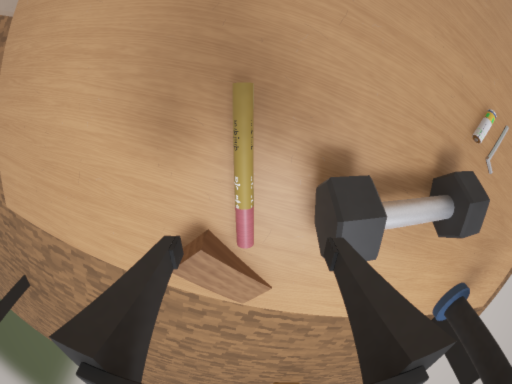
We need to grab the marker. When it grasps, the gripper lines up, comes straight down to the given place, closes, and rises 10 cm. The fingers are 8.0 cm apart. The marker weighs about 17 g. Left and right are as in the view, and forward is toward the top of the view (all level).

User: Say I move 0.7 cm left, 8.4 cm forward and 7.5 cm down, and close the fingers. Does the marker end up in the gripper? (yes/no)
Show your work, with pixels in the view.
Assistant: Open fingertips: (193, 92) and (298, 92)
Their height above the table: 0.8 cm
Way in: clear.
The fingers overlap it by 0.8 cm from their tips.
Width at the pads: 1.5 cm
Once gripped, the pads press on it about 5° from head-on.
Weight: about 17 g
Center of mass: (243, 172), 6.6 cm horizontally from the middle of where it's gripped
The pads can hold that.
Answer: yes

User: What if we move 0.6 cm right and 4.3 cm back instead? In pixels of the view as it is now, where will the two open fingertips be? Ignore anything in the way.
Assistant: (202, 296) and (321, 296)

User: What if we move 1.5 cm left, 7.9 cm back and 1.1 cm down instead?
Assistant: (186, 312) and (285, 316)

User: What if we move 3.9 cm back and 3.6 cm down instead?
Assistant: (203, 257) and (305, 259)

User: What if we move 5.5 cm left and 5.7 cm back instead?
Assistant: (131, 298) and (233, 311)
